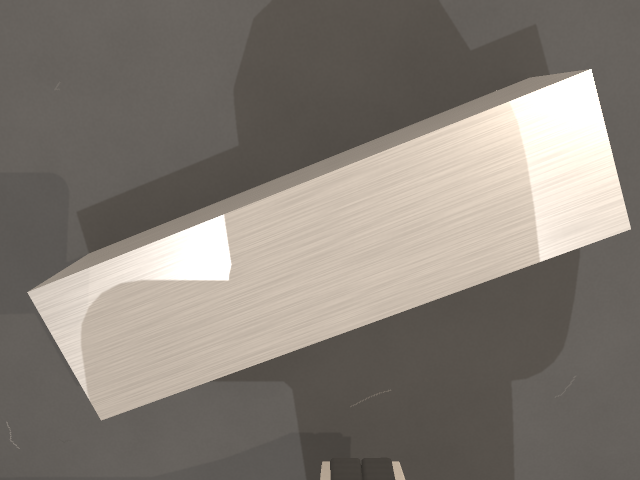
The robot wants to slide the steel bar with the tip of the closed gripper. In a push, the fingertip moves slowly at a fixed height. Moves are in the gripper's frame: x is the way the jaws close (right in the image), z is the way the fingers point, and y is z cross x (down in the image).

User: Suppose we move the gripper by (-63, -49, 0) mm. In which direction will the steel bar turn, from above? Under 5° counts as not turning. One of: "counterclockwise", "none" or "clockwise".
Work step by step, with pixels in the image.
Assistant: The push goes from (360, 479) to (112, 314).
In the image, it goes mostly left.
The center of mass is at (323, 242).
The push's line passes below the center of mass.
Pushing left, below the center of mass, turns it clockwise.
Answer: clockwise
